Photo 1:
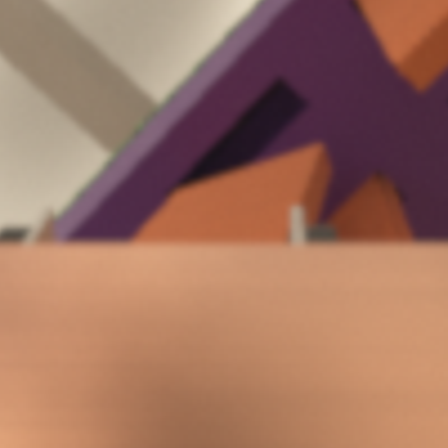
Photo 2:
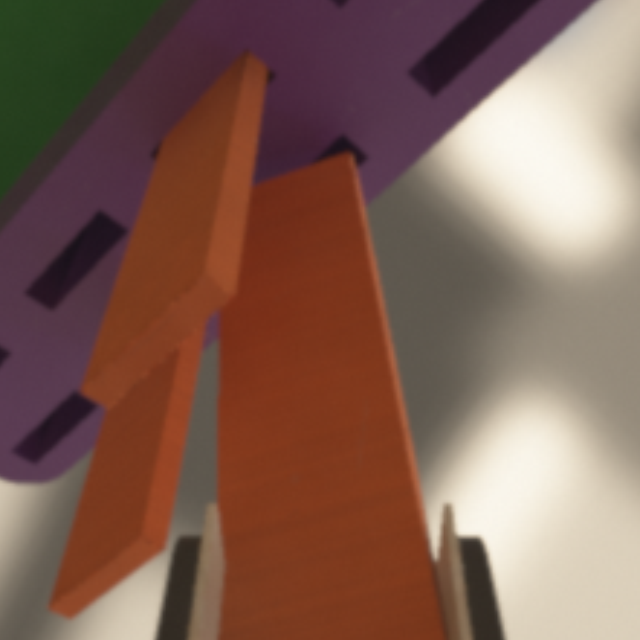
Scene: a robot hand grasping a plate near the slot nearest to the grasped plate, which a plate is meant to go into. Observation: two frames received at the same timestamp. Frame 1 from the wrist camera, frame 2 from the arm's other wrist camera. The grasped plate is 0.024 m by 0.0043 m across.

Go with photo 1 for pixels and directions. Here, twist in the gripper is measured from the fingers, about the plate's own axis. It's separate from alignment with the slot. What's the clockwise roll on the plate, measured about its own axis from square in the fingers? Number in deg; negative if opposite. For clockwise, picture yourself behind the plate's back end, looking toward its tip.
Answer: -19.3

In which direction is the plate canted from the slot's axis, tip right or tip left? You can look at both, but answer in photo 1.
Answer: Right

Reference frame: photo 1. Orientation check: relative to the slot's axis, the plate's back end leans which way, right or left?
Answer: Left

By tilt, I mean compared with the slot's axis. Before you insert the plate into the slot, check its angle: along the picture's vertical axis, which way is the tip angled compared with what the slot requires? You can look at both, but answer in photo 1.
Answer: Down

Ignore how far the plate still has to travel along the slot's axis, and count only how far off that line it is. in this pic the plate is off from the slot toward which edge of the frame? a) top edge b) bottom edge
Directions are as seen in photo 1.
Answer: b

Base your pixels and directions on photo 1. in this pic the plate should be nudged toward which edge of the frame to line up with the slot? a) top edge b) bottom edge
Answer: a

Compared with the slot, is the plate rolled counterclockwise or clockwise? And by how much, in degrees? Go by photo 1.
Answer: Clockwise, 26.9 degrees

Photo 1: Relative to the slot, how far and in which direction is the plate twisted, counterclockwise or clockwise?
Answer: It's twisted 26.9° clockwise.
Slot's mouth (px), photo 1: (236, 150)
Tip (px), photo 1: (254, 180)
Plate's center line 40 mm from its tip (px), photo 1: (222, 230)
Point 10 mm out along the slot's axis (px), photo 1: (235, 164)
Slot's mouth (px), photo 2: (304, 193)
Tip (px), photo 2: (288, 183)
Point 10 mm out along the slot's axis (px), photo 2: (303, 223)
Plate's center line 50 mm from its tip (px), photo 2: (308, 400)
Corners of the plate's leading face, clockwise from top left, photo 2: (219, 196), (349, 150), (357, 170), (229, 214)
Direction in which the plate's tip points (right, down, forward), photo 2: [-0.09, -0.67, 0.73]
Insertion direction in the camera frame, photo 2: [0.00, -0.61, 0.79]
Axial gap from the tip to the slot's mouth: 3.4 mm
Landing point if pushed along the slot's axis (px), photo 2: (288, 174)
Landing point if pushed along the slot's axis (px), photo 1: (254, 174)

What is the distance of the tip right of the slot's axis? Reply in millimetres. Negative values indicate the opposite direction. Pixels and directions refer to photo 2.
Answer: -3.0

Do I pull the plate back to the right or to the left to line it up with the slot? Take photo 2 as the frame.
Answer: right
